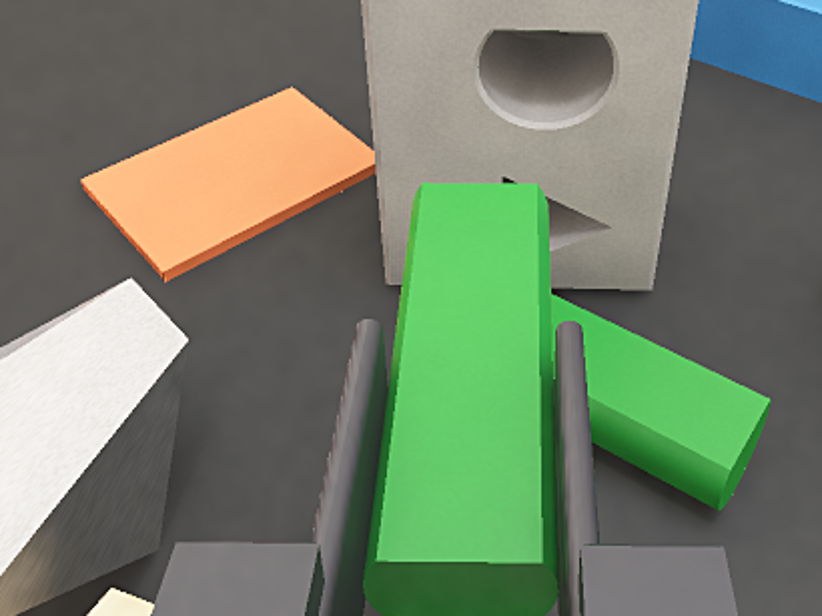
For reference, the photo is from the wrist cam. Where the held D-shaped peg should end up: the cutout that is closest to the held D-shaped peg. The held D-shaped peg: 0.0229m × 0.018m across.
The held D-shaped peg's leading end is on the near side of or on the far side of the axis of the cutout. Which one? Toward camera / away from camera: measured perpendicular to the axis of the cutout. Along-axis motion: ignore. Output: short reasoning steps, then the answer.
Tip at [480, 213], cutout at [546, 71]
Gap along the axis ≈ 35.9 mm
Pushed straight in, it lands at [486, 90]
Its miss has a component of 19.7 px to the far side
Scale that way ≈ 4.29 px/mm
Offset = 19.7 / 4.29 = 4.6 mm
Final answer: Far side
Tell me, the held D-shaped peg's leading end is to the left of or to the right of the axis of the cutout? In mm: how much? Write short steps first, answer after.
Tip at [480, 213], cutout at [546, 71]
Gap along the axis ≈ 35.9 mm
Pushed straight in, it lands at [486, 90]
Its miss has a component of 59.3 px left
Scale that way ≈ 5.16 px/mm
Offset = 59.3 / 5.16 = 11.5 mm
Final answer: Left, 11.5 mm
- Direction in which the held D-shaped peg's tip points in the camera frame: [0.01, -0.64, 0.77]
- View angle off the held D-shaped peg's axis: 42°
